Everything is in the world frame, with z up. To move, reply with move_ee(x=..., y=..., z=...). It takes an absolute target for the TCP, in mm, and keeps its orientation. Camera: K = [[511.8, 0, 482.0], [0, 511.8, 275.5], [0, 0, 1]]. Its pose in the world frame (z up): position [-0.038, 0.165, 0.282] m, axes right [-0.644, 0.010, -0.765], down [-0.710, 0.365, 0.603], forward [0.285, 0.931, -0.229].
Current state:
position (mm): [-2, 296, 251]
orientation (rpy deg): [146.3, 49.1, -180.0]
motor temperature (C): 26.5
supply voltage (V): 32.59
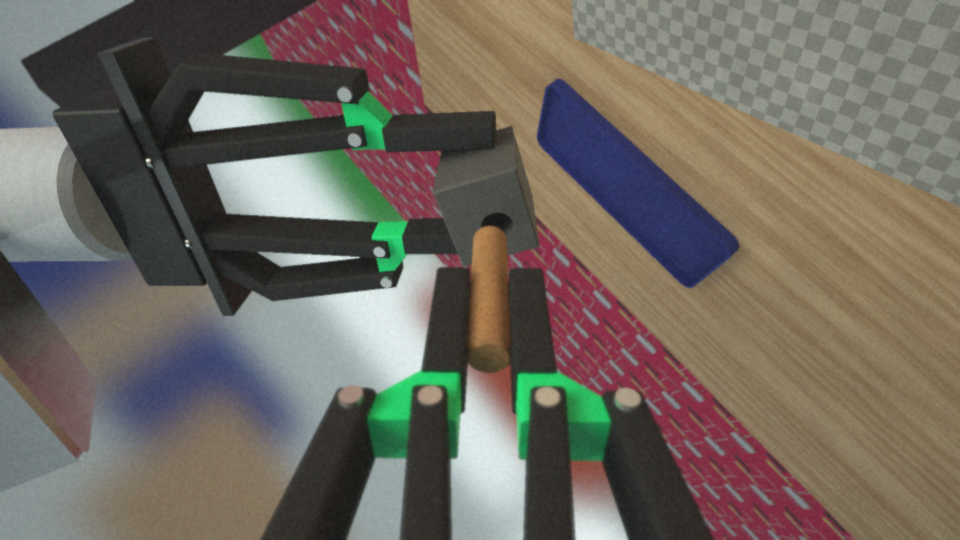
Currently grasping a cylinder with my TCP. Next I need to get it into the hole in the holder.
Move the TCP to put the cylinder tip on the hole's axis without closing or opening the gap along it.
move_ee(x=-4, y=297, z=250)
